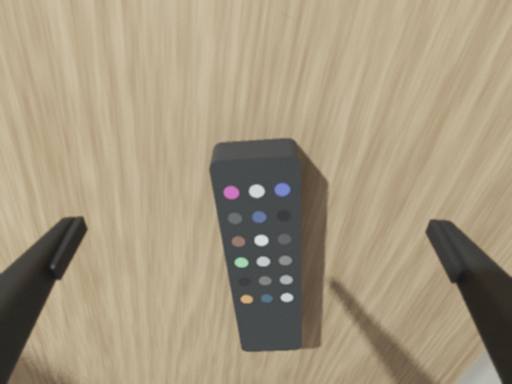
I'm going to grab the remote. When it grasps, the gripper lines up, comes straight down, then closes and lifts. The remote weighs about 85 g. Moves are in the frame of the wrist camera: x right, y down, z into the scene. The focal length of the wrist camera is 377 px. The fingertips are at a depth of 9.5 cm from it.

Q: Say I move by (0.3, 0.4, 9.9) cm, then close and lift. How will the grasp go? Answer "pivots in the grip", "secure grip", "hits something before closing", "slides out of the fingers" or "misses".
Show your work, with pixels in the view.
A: Open fingertips: (179, 215) and (346, 216)
Their height above the table: 1.0 cm
Way in: clear.
The fingers overlap it by 0.7 cm from their tips.
Width at the pads: 4.1 cm
Once gripped, the pads press on it head-on.
Weight: about 85 g
Center of mass: (264, 264), 3.9 cm horizontally from the middle of where it's gripped
The pads can hold that.
Answer: secure grip

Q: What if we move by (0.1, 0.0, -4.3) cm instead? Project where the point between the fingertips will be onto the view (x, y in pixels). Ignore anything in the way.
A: (266, 249)

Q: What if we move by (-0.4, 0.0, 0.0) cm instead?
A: (240, 223)

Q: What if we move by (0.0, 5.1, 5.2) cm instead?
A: (256, 341)
